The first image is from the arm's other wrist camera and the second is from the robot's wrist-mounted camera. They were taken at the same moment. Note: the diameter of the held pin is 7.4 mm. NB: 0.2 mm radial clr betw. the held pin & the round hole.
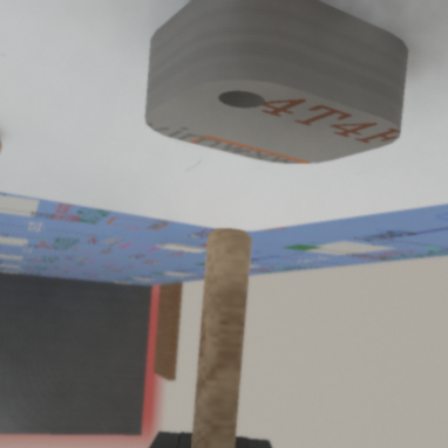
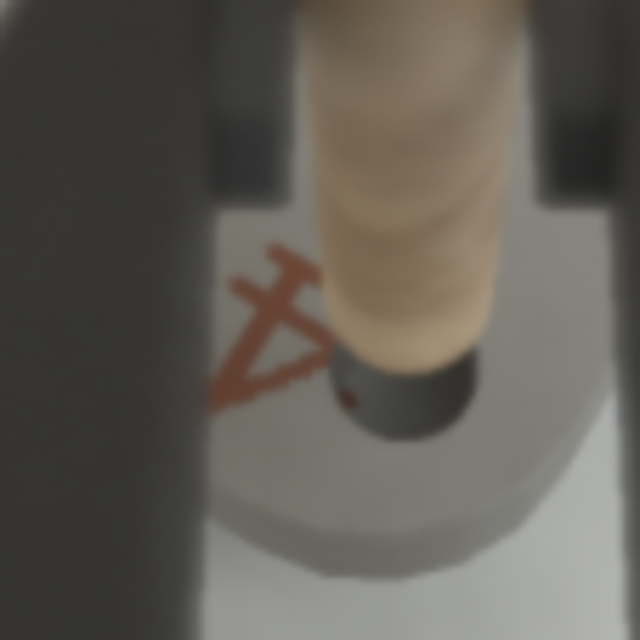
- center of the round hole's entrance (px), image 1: [241, 99]
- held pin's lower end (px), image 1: [230, 230]
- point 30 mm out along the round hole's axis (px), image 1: [227, 280]
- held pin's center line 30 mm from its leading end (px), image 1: [216, 410]
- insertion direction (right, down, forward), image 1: [0.08, -1.00, -0.06]
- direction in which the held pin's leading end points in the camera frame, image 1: [0.08, -1.00, -0.06]
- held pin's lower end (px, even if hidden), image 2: [407, 295]
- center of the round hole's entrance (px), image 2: [404, 367]
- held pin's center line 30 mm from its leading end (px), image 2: [411, 69]
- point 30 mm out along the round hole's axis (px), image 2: [406, 197]
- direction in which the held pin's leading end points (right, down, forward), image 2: [0.00, 0.39, 0.92]
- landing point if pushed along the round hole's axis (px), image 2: [406, 407]
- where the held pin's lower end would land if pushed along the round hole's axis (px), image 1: [241, 95]
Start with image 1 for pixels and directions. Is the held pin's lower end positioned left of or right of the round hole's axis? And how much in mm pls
left, 0.1 mm
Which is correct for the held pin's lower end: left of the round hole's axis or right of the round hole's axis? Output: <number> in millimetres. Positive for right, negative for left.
-0.1
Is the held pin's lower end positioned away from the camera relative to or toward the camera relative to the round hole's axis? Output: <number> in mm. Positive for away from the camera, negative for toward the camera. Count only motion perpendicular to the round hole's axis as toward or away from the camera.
-2.1
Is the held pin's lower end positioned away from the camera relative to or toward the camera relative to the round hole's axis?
toward
